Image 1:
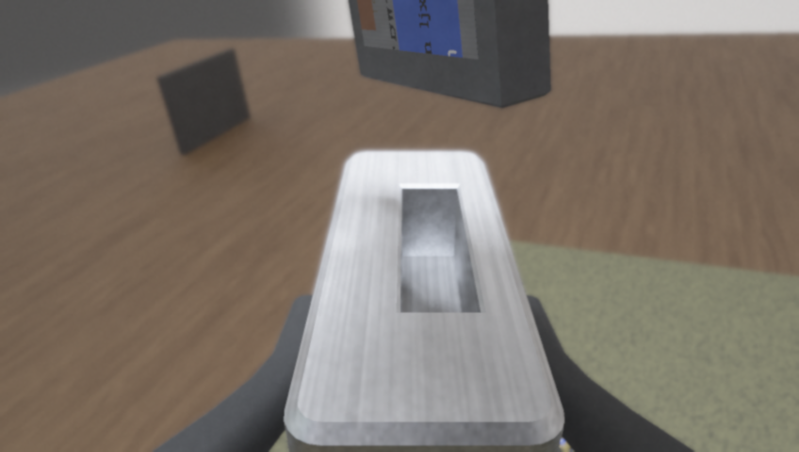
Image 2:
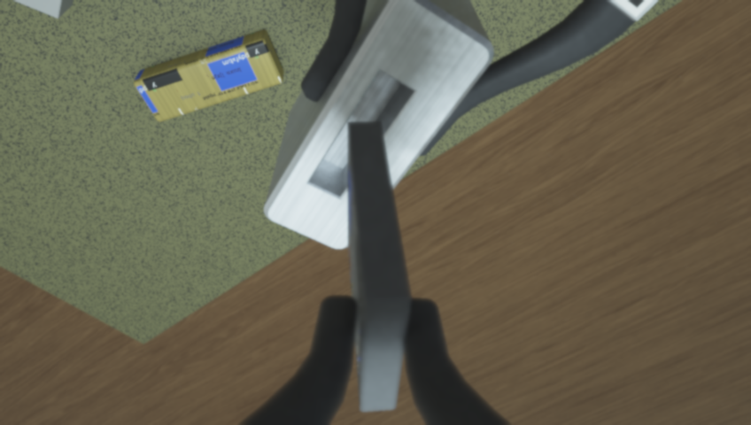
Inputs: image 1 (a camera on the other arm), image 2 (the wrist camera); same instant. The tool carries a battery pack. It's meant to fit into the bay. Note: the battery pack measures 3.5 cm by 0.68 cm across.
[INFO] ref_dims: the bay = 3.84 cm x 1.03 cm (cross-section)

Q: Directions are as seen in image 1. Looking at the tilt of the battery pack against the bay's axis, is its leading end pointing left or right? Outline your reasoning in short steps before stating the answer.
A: Leading end at (439, 85)
10 mm back along its center line: (430, 5)
If it were straight, that would be at (441, 4)
The difference has a component of 11.3 px left
At about 8.09 px/mm, that's 11.3 / 8.09 = 1.4 mm
Its rear end leans asin(1.4 / 10) = 8° that way, so its leading end points right
Answer: Right
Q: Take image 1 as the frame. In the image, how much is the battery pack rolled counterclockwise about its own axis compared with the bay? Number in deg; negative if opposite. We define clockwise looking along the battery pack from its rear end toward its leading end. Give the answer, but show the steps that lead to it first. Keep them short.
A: Across its leading end, its midline runs from (420, 90) to (457, 80)
Matched to the bay, that would run from (417, 88) to (461, 82)
So it's rolled about 30° counterclockwise
Answer: 30
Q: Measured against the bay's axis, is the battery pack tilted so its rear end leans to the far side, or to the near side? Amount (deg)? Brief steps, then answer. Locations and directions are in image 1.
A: Leading end at (439, 85)
10 mm back along its center line: (430, 5)
If it were straight, that would be at (441, 4)
The difference has a component of 0.5 px to the far side
At about 1.06 px/mm, that's 0.5 / 1.06 = 0.5 mm
Its rear end leans asin(0.5 / 10) = 3° that way, so its leading end points to the near side
Answer: 3° to the far side
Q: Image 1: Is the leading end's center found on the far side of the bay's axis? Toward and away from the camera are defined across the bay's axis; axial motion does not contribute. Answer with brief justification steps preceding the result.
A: Image 1: leading end at (439, 85), bay at (434, 236)
Image 2: leading end at (362, 184), bay at (358, 140)
Let g be the gap along the axis, d the offset away from image 1's camera, and s the offset to the right in image 1
s ≈ 0.2 mm
In image 1 it looks 19.8 mm out along the axis: 0.87 g + 0.49 d = 19.8
In image 2 it looks 1.3 mm across the axis (right is positive): -0.52 d - 0.85 s = 1.3
Solving: g = 24.4 mm, d = -2.8 mm
Answer: No
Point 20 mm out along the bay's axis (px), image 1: (437, 111)
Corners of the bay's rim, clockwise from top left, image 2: (380, 71), (415, 92), (340, 198), (308, 182)
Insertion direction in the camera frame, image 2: [-0.01, -0.61, 0.79]
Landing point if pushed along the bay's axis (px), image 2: (364, 132)
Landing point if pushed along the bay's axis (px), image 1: (435, 245)
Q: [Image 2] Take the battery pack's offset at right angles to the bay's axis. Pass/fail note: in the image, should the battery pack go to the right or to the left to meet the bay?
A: To the left
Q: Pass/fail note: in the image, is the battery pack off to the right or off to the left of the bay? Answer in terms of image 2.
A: Off to the right
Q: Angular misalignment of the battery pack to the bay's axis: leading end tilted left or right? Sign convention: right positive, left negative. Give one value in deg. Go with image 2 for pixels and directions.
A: -5
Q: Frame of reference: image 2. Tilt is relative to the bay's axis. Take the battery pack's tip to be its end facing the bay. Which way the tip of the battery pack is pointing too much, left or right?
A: It points too much to the left.
